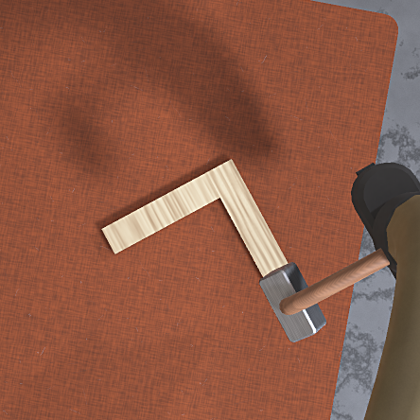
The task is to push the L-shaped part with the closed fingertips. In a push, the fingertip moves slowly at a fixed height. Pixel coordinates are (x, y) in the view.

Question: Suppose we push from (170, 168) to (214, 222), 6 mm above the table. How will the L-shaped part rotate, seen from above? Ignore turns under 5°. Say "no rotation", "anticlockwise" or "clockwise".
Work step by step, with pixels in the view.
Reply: In the view, it goes mostly down.
The center of mass is at (213, 223).
The push's line passes through the center of mass.
Pushing down, through the center of mass, slides it with almost no turn.
Answer: no rotation
